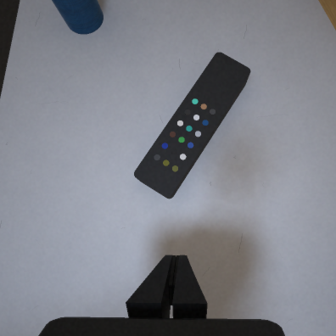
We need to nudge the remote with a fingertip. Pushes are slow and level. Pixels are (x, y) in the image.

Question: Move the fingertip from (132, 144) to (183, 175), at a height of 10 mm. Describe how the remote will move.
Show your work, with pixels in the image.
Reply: In the image, it goes mostly right.
The center of mass is at (194, 124).
The push's line passes below the center of mass.
Pushing right, below the center of mass, turns it counterclockwise.
Answer: It slides, and turns counterclockwise by about 30° (seen from above).
